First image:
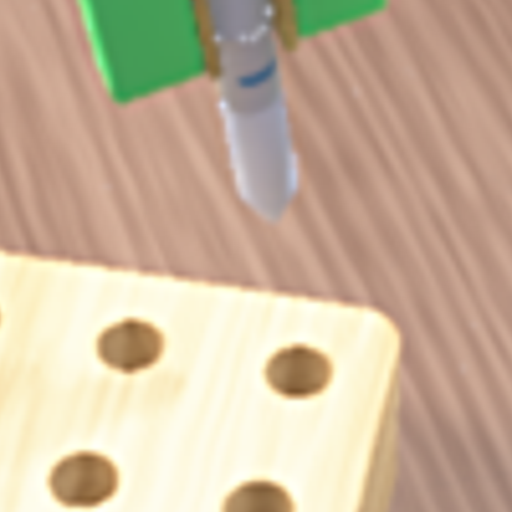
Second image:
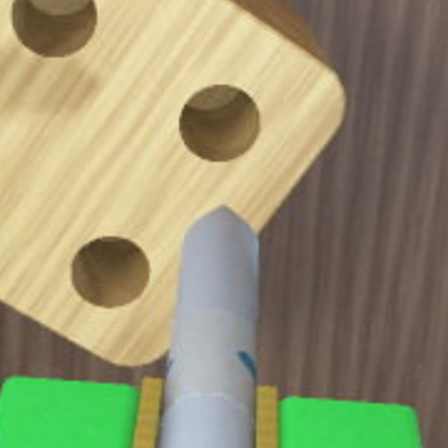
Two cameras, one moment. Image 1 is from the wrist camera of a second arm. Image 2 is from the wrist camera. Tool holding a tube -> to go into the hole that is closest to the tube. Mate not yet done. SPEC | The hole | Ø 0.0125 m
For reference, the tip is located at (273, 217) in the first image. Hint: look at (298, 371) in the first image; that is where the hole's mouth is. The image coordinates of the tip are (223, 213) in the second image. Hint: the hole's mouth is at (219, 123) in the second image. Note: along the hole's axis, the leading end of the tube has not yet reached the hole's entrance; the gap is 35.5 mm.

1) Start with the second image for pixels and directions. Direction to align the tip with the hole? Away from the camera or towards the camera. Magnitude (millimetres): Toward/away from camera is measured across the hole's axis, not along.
1.2 mm away
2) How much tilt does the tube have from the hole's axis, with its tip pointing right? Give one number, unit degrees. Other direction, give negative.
8
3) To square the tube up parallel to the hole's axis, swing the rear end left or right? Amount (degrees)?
8° right
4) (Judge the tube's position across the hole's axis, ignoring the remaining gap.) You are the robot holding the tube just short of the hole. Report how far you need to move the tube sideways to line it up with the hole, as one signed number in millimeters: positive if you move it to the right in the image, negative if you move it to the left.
+2.5 mm
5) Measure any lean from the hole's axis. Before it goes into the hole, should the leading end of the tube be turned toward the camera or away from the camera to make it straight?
away
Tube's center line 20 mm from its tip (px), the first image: (257, 129)
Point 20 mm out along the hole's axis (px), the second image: (232, 171)
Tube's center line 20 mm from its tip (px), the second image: (216, 301)
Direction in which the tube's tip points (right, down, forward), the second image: [0.03, -0.42, 0.91]
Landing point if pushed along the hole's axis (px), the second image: (201, 120)
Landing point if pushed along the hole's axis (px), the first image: (282, 374)
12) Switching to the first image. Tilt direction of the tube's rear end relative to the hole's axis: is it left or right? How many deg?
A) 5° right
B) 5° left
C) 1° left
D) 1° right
B
